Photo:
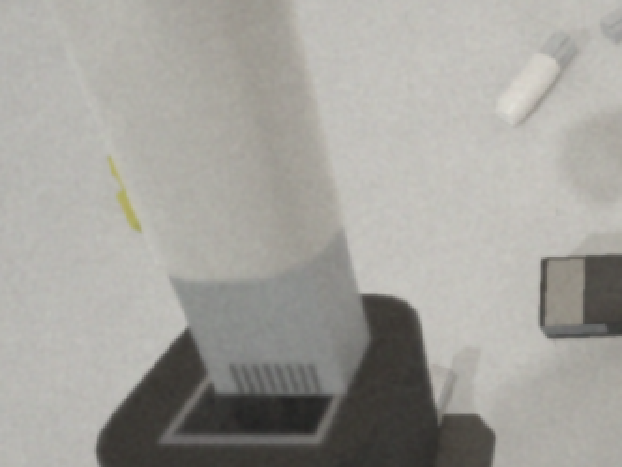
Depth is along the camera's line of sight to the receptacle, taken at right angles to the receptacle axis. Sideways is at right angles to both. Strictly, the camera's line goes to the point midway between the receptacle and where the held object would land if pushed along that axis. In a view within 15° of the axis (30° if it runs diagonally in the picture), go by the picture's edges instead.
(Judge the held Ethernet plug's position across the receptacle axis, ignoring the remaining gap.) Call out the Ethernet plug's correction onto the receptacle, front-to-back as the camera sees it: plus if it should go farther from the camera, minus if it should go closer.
-2.4 mm
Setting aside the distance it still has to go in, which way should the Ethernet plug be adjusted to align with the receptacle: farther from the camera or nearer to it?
Nearer
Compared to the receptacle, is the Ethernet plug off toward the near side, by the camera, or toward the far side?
Toward the far side, 2.4 mm.
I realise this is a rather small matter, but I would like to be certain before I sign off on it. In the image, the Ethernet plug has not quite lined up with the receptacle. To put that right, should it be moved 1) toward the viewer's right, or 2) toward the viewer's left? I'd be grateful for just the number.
2
